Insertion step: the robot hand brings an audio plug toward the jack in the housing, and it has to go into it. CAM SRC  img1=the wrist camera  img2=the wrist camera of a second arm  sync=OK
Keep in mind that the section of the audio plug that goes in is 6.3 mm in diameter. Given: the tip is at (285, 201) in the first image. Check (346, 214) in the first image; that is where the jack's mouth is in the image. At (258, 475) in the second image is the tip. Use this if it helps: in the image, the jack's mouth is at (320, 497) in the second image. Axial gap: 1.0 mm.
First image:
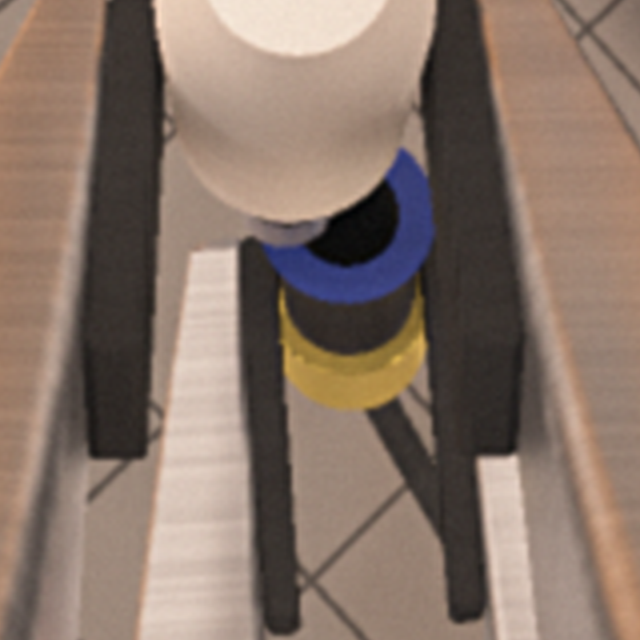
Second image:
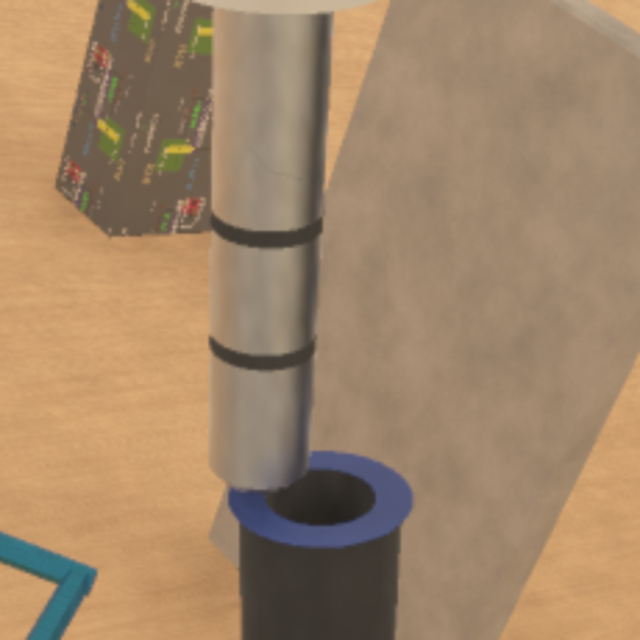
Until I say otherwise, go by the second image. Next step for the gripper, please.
Tilt the audio plug's rear end 2° left, pivoting on its tip. Shift the audio plug 4 mm right and 1 mm to the near side. Then guide it straight in.
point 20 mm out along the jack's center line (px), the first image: (344, 149)
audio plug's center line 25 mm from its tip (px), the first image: (289, 124)
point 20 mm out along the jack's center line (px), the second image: (326, 184)
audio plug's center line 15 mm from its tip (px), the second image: (265, 249)
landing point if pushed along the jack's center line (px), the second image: (258, 488)
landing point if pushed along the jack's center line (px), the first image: (285, 203)
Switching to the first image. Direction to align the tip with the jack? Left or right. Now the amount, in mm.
right, 4 mm
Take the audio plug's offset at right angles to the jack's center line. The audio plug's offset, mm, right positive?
-4 mm
